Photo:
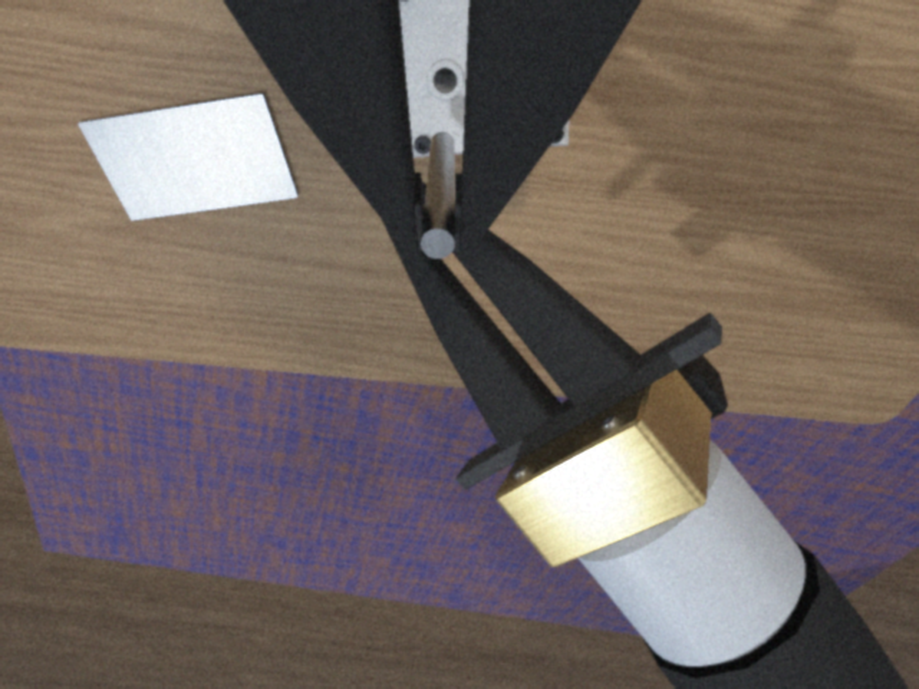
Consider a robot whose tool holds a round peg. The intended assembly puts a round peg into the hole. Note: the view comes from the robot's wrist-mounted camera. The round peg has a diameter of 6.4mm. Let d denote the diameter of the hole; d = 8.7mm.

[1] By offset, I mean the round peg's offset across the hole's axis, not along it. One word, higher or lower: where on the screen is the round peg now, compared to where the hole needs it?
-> higher
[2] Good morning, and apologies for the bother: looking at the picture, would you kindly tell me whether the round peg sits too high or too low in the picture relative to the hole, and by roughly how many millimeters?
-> Too high, by 1.0 mm
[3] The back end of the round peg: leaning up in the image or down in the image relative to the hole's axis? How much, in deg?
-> 0°
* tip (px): (442, 143)
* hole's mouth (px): (445, 80)
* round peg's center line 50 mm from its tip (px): (438, 235)
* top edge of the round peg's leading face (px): (442, 131)
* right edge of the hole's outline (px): (457, 80)
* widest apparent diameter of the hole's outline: 26 px
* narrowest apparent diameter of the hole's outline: 24 px
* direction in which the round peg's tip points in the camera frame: [-0.01, -0.63, 0.78]
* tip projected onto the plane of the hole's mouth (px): (446, 78)
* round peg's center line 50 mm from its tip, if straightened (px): (437, 235)
